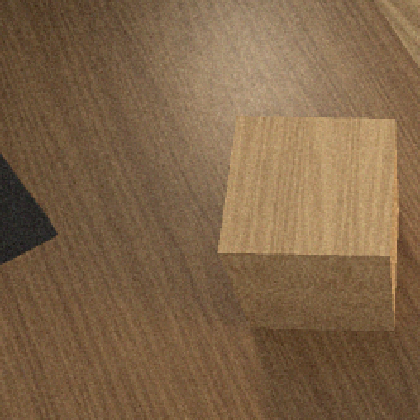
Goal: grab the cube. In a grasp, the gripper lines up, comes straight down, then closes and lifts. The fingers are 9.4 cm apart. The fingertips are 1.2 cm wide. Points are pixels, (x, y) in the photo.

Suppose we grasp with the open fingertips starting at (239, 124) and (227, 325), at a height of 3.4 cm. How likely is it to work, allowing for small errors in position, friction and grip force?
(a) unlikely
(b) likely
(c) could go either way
c
